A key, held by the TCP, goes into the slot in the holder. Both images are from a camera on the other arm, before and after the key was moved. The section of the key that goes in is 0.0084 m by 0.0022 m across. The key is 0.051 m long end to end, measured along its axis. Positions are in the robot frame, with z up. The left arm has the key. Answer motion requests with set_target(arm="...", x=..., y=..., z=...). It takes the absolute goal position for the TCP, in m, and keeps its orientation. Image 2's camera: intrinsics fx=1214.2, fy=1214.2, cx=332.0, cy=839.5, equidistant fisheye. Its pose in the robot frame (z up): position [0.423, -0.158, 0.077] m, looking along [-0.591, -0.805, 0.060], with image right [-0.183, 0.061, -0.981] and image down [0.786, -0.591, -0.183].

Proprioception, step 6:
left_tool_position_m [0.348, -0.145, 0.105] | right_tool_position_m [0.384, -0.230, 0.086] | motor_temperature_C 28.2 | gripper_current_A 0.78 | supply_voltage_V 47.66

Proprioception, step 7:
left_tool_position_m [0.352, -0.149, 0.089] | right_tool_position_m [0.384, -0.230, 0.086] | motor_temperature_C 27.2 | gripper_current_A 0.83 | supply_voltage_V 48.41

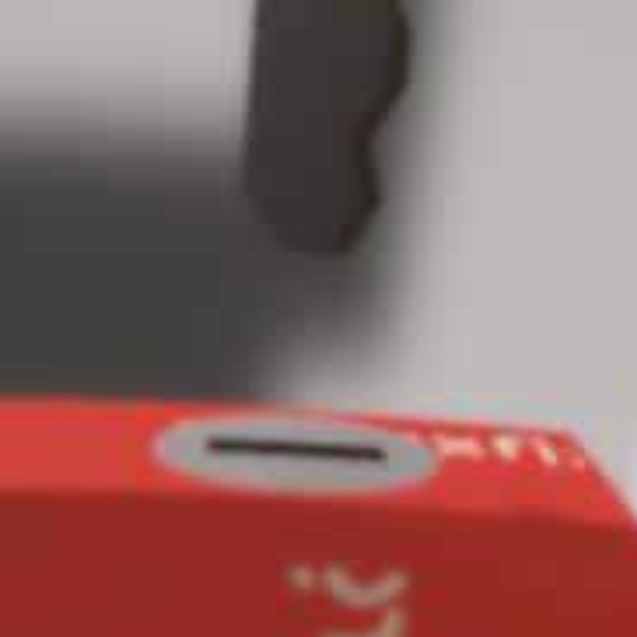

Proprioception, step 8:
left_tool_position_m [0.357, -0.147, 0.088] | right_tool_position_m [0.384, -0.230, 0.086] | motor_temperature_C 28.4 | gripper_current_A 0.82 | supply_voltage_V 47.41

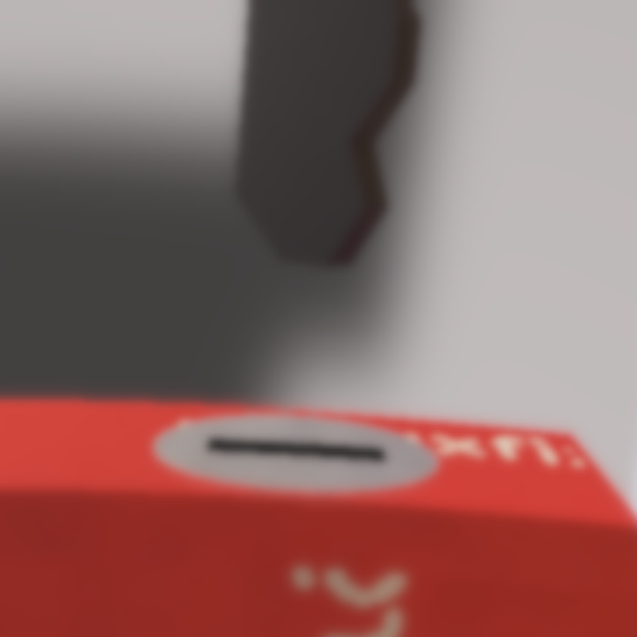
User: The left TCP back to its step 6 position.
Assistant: set_target(arm="left", x=0.348, y=-0.145, z=0.105)
